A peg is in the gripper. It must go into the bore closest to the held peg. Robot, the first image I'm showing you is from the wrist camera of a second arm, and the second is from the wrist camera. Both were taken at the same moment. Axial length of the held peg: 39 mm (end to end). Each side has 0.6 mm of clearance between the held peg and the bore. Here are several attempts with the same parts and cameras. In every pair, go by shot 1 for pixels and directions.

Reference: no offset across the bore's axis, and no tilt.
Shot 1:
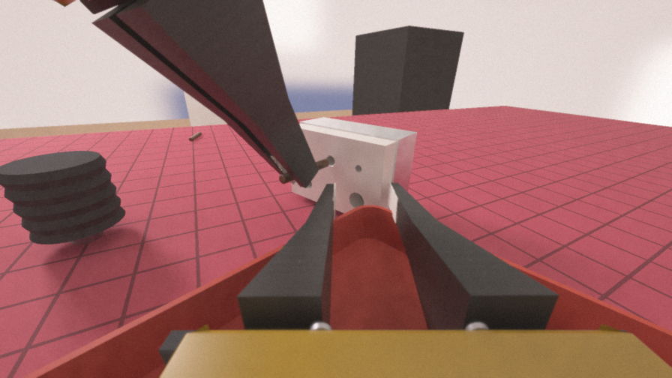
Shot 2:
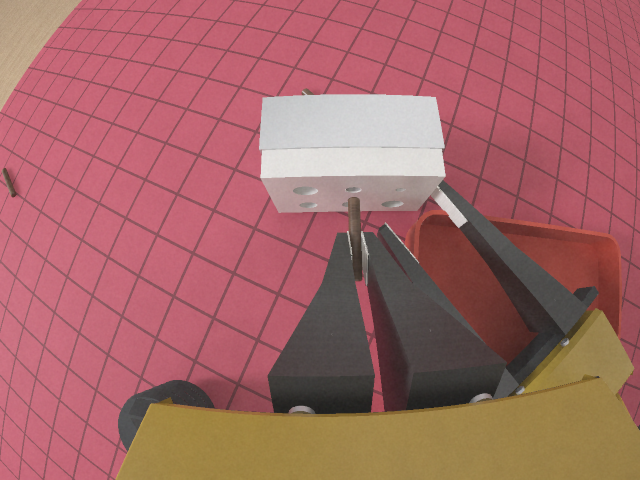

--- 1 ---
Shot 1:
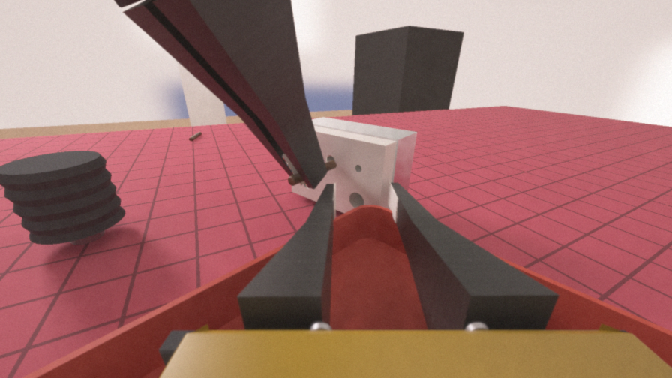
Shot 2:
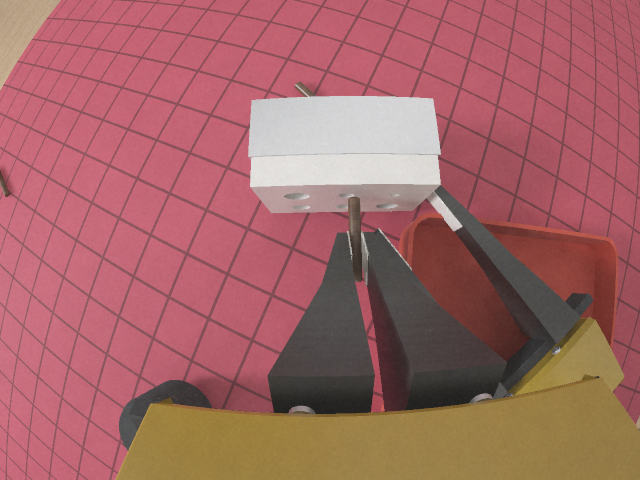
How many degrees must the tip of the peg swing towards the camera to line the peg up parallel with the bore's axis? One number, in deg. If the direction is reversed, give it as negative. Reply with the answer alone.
0

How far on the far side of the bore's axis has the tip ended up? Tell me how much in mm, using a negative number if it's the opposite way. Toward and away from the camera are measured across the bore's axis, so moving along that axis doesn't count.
-2.7
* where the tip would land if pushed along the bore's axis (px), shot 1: [334, 163]

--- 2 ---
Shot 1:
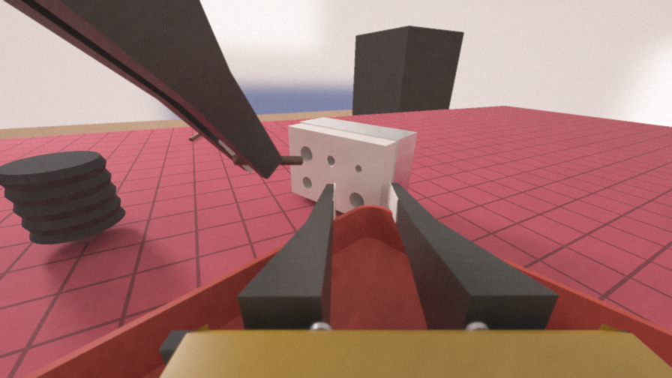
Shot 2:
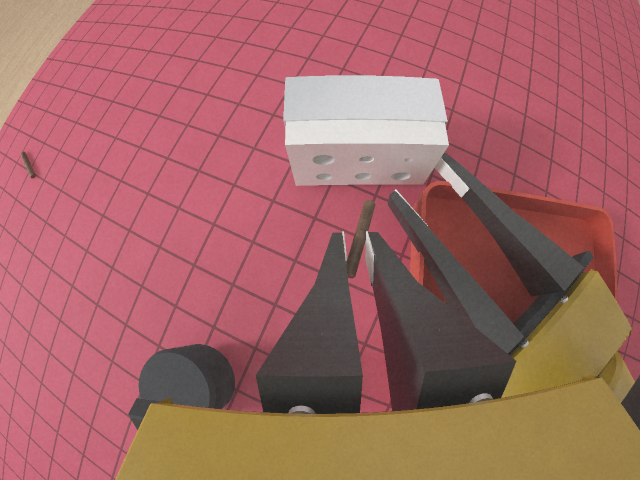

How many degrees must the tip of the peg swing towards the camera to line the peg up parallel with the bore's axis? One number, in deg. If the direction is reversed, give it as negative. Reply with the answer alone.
-11

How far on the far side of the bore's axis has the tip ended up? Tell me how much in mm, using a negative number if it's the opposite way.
-2.7
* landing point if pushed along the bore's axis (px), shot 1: [330, 151]

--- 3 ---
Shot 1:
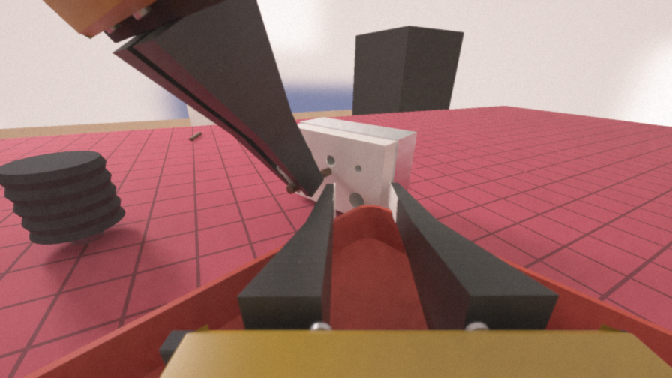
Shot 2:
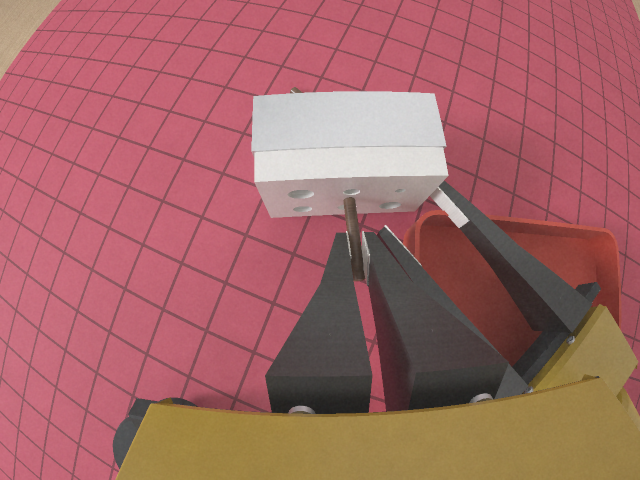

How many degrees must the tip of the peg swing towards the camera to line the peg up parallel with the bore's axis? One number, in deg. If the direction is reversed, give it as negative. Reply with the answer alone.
+2

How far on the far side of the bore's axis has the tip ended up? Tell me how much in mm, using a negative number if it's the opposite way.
+4.1
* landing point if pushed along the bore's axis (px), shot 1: [329, 171]

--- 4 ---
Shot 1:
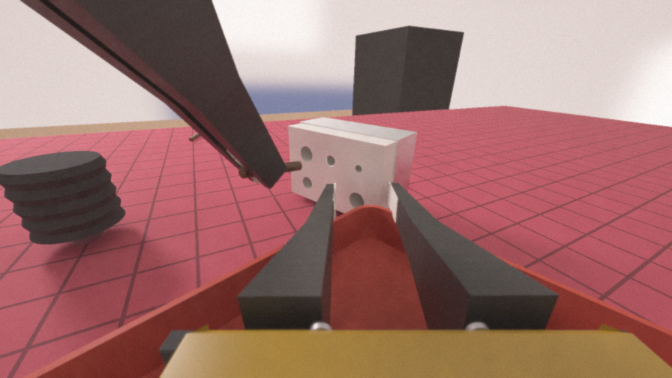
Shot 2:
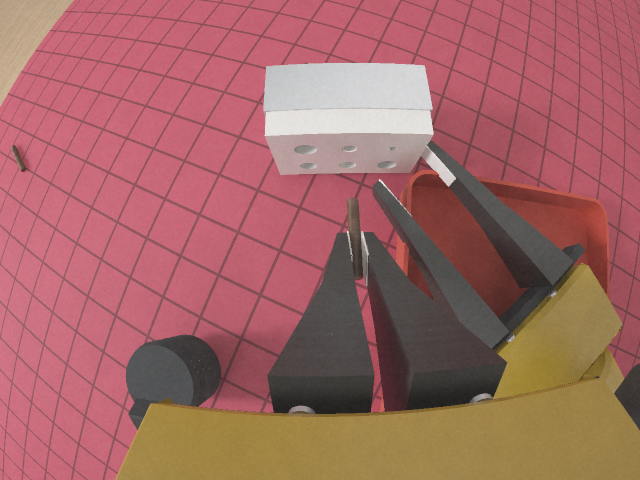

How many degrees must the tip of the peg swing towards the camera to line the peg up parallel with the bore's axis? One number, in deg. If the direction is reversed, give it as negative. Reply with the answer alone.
+5

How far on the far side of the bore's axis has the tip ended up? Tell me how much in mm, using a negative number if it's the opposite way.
-2.1
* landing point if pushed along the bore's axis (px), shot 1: [330, 154]
